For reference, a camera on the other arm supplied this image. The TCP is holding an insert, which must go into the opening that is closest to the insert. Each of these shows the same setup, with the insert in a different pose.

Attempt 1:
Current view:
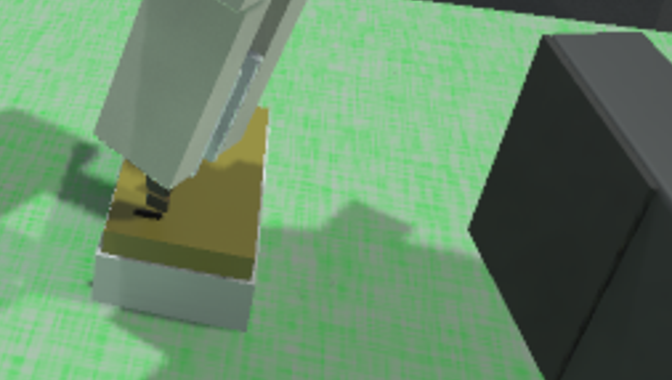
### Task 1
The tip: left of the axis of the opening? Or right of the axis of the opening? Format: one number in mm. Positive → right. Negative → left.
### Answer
1.8
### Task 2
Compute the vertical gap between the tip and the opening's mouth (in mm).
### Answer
2.6

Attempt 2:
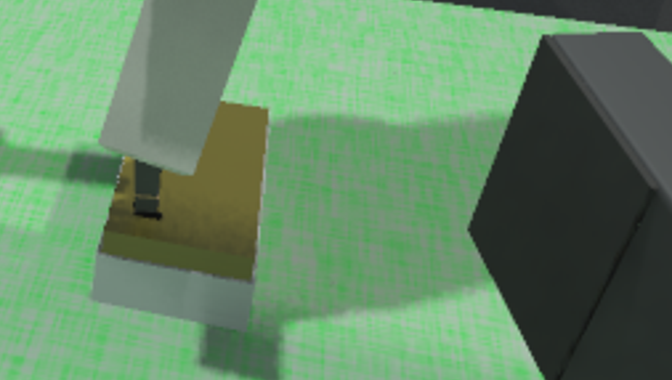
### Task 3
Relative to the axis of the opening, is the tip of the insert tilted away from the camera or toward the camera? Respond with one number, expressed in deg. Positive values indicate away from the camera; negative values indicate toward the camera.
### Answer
-8
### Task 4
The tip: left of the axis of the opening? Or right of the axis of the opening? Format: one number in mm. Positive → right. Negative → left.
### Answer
-0.8
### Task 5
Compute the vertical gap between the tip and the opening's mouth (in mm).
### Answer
2.1

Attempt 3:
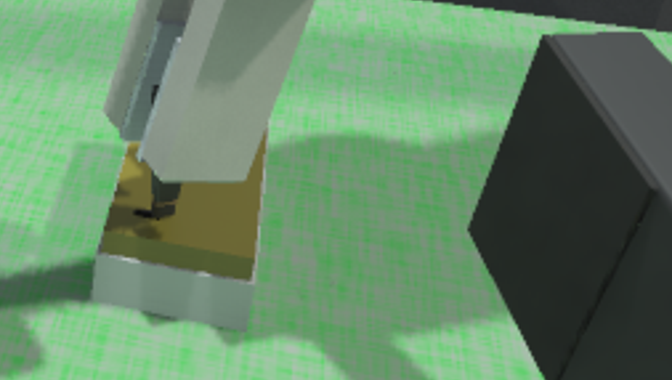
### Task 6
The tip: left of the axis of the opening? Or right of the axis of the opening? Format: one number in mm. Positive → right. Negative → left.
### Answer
3.5
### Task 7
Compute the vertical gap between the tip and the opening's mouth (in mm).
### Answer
0.7

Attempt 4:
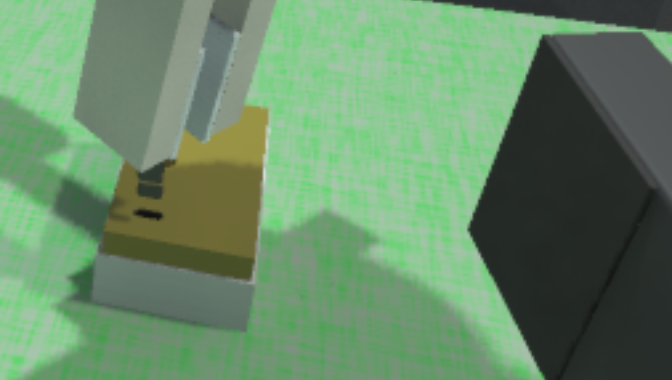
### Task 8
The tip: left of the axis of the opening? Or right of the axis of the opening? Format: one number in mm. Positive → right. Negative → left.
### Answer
-0.2
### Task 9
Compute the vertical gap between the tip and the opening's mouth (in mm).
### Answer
7.4

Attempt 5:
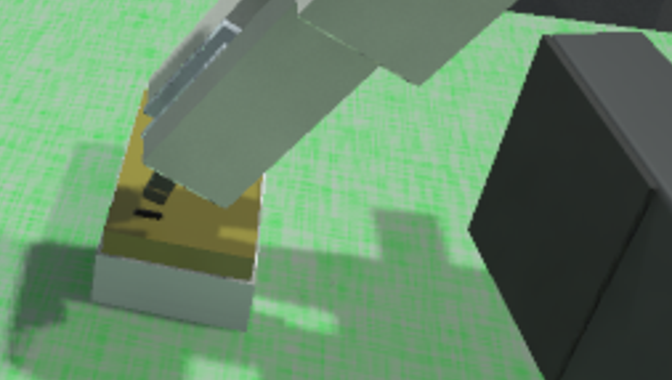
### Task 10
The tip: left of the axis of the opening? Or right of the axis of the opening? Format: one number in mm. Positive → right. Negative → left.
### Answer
0.6
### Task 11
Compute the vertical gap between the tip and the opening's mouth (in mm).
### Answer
5.4

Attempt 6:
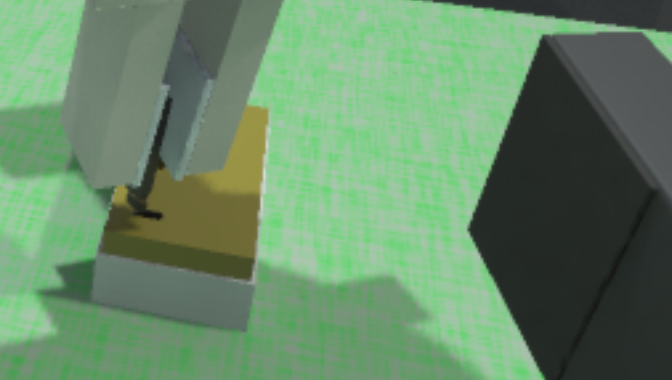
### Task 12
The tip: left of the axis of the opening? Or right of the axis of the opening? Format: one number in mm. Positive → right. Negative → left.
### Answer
-3.2
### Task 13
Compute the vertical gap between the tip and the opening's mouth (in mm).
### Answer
1.9

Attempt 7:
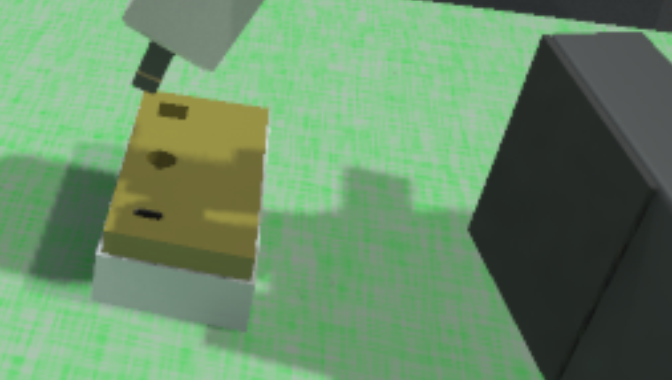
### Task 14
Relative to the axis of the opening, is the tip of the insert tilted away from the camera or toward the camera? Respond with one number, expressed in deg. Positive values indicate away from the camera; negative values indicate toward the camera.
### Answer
2
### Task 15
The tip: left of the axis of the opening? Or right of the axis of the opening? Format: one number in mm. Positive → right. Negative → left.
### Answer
-4.9
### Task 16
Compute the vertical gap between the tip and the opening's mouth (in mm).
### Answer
35.4

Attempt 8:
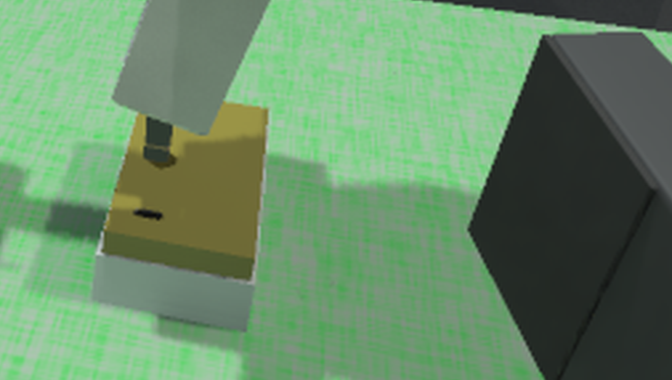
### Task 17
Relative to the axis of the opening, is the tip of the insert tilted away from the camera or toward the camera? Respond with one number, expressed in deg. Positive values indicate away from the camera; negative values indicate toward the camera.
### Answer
0
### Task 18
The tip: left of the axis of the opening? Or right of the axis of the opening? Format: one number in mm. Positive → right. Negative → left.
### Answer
0.0
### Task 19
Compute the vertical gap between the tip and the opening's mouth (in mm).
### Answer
16.3
